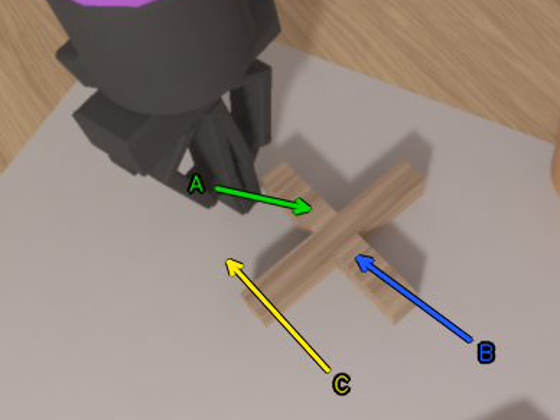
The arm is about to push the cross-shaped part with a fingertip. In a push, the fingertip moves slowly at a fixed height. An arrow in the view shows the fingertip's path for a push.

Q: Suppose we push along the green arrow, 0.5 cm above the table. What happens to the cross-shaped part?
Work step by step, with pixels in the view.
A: The push goes from (217, 188) to (308, 208).
In the view, it goes mostly right.
The center of mass is at (337, 240).
The push's line passes above the center of mass.
Pushing right, above the center of mass, turns it clockwise.
Answer: It slides, and turns clockwise by about 20° (seen from above).
